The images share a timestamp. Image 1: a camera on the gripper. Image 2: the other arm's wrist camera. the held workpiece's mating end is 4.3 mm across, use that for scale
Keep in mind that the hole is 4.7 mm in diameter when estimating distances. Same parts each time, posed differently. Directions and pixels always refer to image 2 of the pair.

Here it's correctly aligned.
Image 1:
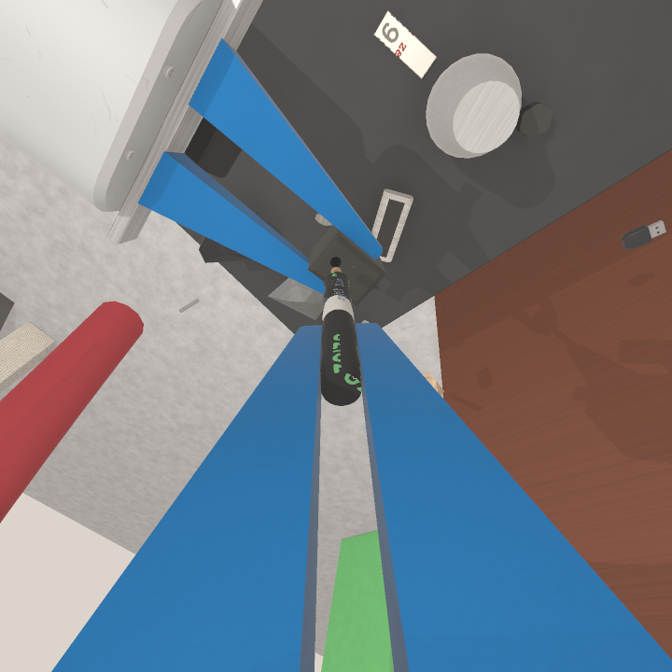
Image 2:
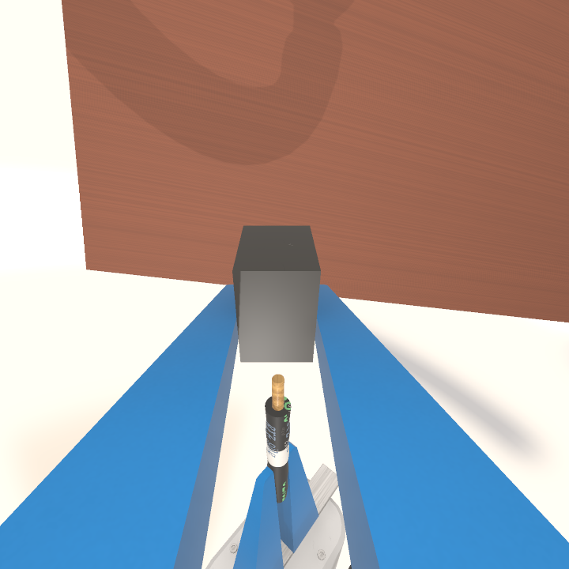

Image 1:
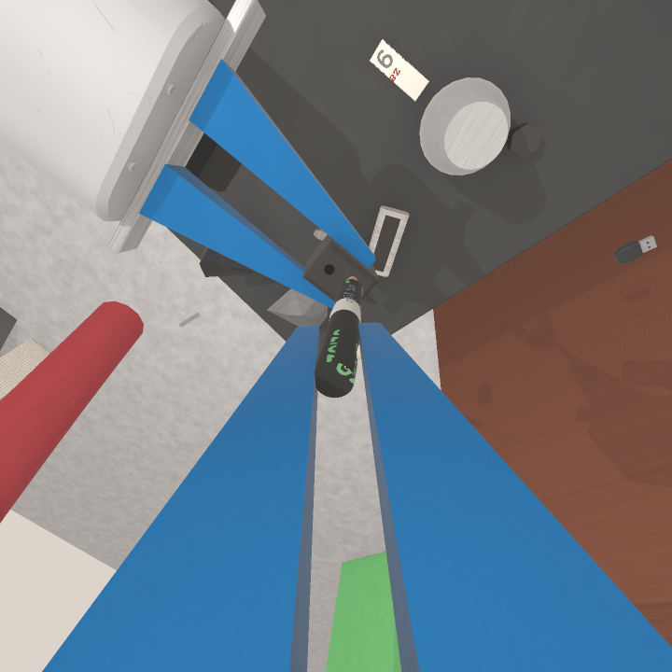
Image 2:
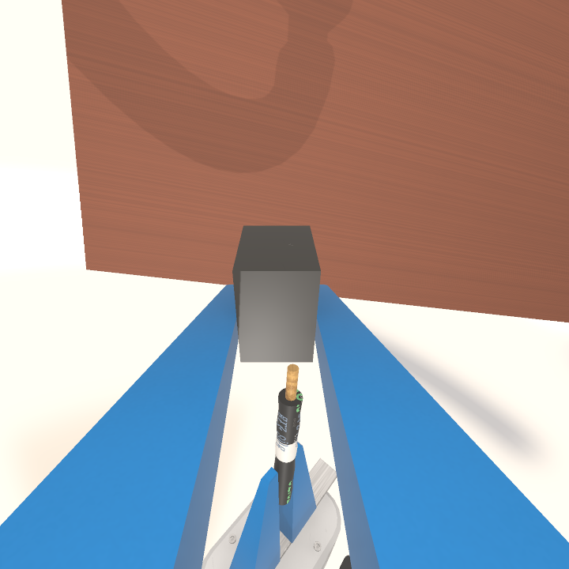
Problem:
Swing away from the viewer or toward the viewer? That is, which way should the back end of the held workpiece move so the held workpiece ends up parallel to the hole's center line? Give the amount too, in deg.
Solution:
away, 6 degrees
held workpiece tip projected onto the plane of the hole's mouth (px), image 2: (294, 334)
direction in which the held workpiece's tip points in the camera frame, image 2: [0.04, -0.89, -0.46]

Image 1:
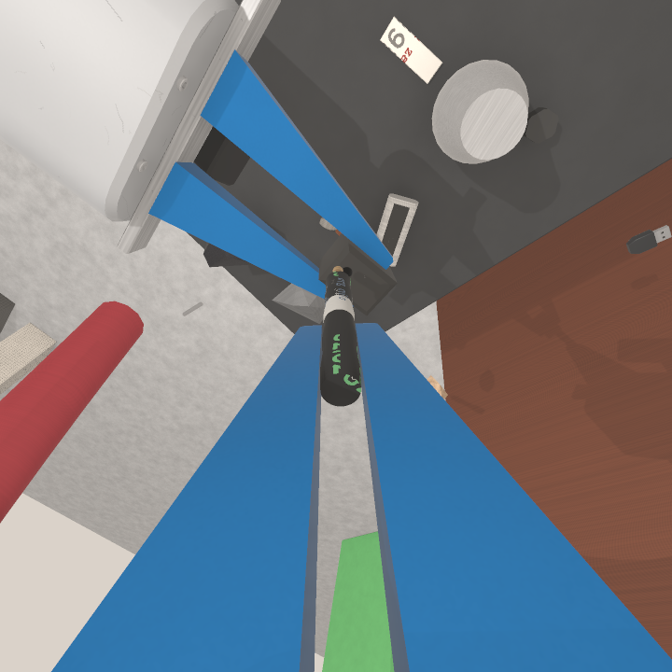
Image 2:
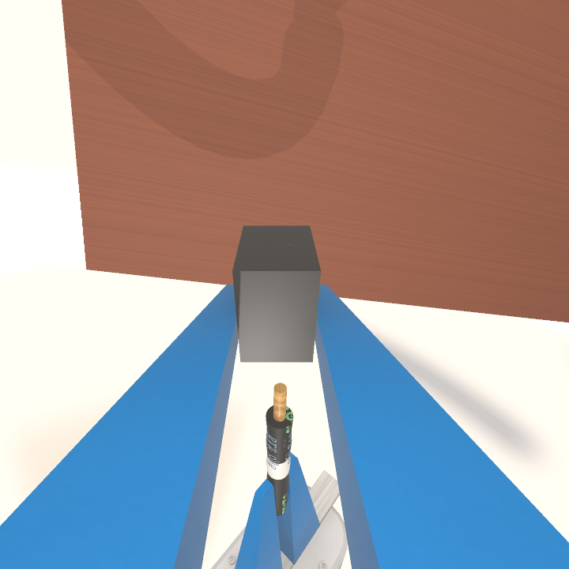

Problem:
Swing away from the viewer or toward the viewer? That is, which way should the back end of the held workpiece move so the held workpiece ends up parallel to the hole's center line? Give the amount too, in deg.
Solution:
0 degrees
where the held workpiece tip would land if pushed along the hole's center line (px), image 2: (280, 364)
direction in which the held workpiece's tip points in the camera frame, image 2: [0.01, -0.84, -0.54]

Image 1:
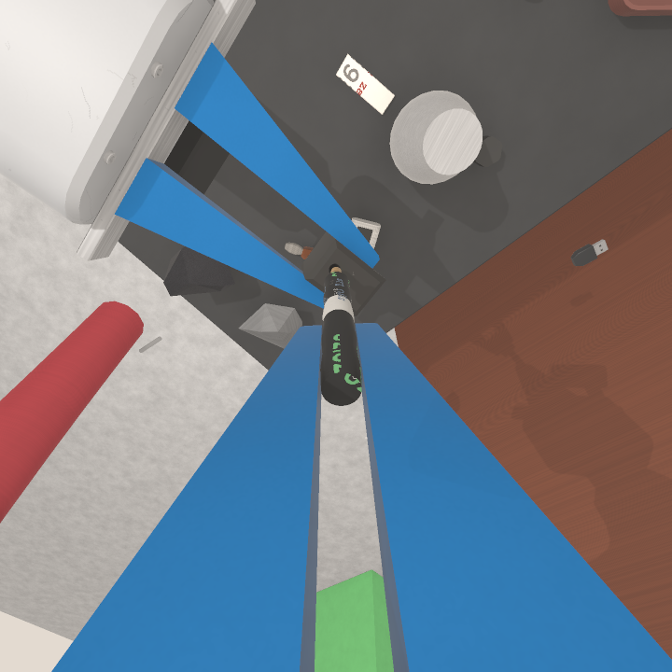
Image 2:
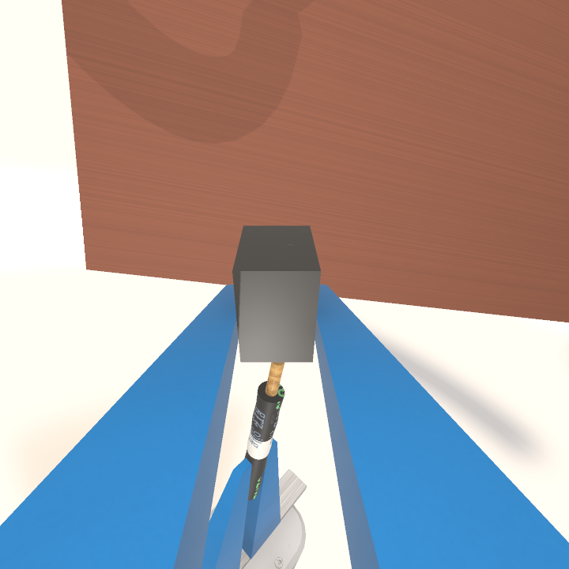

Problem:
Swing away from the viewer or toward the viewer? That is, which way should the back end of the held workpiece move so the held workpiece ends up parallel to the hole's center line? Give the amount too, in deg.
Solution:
away, 2 degrees
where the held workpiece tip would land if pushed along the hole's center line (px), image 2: (278, 350)
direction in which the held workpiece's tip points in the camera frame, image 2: [0.16, -0.85, -0.51]

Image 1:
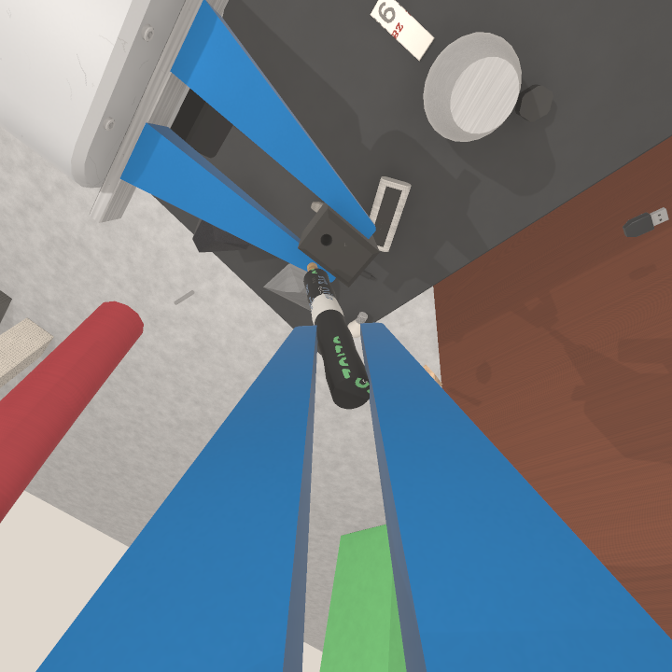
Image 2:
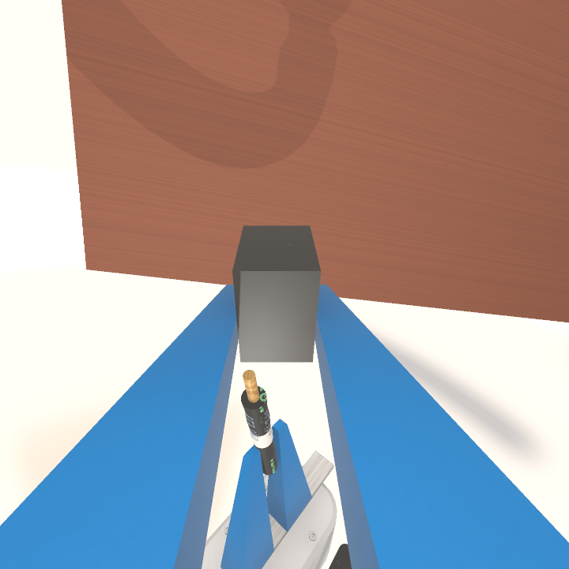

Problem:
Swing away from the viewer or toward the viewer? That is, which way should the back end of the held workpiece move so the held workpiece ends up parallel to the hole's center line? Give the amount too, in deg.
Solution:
toward, 8 degrees
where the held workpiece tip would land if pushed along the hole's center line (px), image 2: (247, 349)
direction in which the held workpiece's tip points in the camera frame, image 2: [-0.07, -0.75, -0.66]
